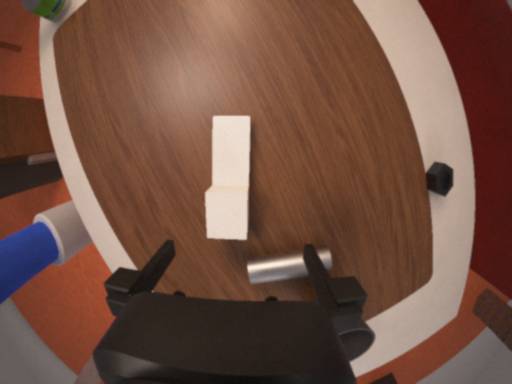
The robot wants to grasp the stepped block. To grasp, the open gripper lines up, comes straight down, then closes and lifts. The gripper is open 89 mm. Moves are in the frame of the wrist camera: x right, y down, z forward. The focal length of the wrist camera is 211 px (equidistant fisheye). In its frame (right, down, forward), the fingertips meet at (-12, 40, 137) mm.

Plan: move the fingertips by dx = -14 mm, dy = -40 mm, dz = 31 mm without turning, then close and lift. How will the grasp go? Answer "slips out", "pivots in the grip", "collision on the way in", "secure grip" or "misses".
secure grip
